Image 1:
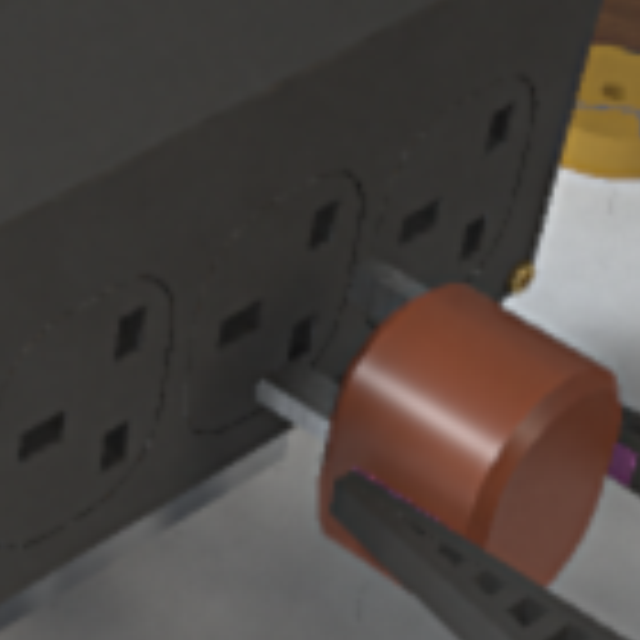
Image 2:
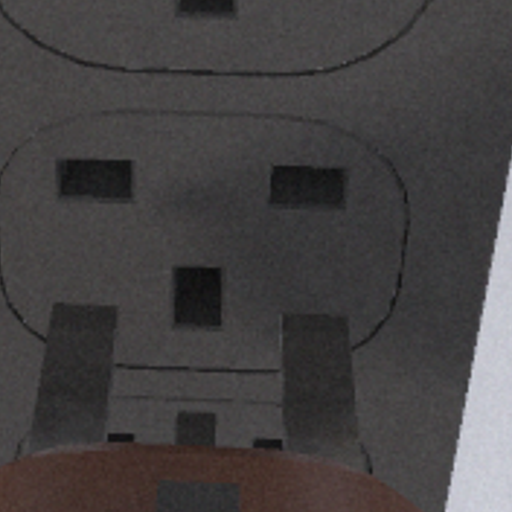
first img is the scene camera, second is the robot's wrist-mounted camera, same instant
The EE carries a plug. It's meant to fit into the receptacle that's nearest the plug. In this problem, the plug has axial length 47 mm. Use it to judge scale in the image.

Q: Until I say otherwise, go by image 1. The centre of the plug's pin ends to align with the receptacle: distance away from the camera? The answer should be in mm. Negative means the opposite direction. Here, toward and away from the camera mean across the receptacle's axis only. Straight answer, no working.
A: 4.1
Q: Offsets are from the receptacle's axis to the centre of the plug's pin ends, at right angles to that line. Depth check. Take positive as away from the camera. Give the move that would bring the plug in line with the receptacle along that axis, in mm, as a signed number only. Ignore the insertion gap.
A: +4.1
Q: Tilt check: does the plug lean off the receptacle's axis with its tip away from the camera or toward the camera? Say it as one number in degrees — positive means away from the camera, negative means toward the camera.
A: 0
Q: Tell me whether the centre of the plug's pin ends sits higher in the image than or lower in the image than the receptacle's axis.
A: lower
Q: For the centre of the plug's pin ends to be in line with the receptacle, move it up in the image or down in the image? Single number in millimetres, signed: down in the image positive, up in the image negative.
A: -3.9
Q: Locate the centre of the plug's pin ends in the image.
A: [306, 357]
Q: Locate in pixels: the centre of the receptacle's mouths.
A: [273, 306]
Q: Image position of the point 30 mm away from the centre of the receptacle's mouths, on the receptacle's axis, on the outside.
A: [418, 398]
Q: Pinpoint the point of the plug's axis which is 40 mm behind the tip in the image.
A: [509, 485]
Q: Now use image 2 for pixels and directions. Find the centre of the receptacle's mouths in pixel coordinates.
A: [199, 250]
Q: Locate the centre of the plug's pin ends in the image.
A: [197, 385]
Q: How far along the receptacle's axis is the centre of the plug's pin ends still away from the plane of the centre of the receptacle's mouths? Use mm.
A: 12.1 mm
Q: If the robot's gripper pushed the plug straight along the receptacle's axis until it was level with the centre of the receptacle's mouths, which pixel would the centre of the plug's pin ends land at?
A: [199, 287]
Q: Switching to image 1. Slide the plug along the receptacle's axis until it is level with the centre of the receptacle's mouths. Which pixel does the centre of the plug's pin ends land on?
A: [248, 320]
